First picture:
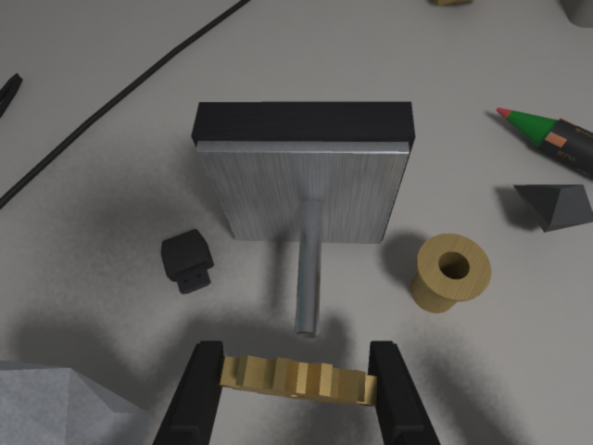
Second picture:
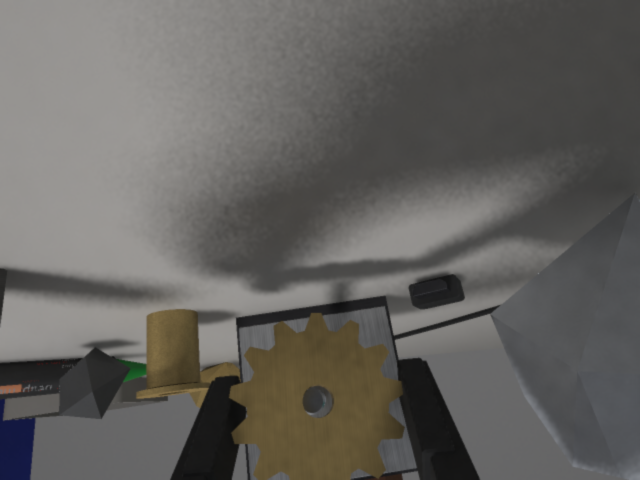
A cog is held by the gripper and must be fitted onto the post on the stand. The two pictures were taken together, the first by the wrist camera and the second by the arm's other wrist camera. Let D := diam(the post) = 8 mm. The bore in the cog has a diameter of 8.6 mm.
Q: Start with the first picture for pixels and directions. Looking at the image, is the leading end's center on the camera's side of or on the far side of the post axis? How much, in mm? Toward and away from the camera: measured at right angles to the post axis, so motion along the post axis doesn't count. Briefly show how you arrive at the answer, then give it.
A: Leading end at x=299, y=369, post at x=306, y=336
Gap along the axis ≈ 10.5 mm
Pushed straight on, it lands at x=300, y=335
Its miss has a component of 0.1 px towards the camera
Scale that way ≈ 0.66 px/mm
Offset = 0.1 / 0.66 = 0.2 mm
=> Camera's side, 0.2 mm
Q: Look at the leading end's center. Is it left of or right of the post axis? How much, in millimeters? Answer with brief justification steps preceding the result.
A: Leading end at x=299, y=369, post at x=306, y=336
Gap along the axis ≈ 10.5 mm
Pushed straight on, it lands at x=300, y=335
Its miss has a component of 5.8 px left
Scale that way ≈ 3.08 px/mm
Offset = 5.8 / 3.08 = 1.9 mm
=> Left, 1.9 mm
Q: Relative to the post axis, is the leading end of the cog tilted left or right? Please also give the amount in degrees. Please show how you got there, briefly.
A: Leading end at x=299, y=369
10 mm back along its center line: x=295, y=405
If it were straight, that would be at x=297, y=405
The difference has a component of 2.1 px left
At about 3.33 px/mm, that's 2.1 / 3.33 = 0.6 mm
Its rear end leans asin(0.6 / 10) = 3° that way, so its leading end points right
=> Right, 3 degrees
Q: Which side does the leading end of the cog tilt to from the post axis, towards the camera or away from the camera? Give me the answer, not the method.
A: Towards
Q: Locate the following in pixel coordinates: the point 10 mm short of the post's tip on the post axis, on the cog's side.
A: x=305, y=368
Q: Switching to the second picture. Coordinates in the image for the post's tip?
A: x=312, y=401
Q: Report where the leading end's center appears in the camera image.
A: x=317, y=401
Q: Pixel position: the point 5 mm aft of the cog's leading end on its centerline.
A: x=317, y=401
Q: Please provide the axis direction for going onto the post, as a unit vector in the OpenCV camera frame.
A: [0.02, 0.35, 0.94]
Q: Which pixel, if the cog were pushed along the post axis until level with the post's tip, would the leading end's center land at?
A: x=318, y=401
